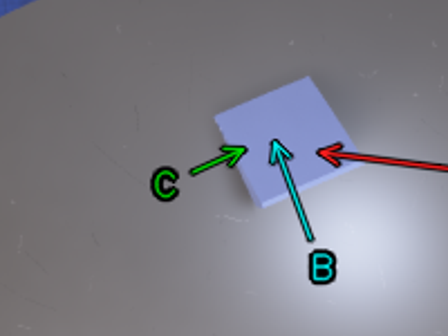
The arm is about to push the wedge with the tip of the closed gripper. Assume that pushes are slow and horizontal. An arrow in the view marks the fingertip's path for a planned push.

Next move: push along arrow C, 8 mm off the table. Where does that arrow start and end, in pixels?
From [192, 172] to [243, 149]

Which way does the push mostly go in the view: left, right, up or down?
right

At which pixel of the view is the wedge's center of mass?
[291, 152]

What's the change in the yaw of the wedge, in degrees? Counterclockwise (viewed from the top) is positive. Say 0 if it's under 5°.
-9
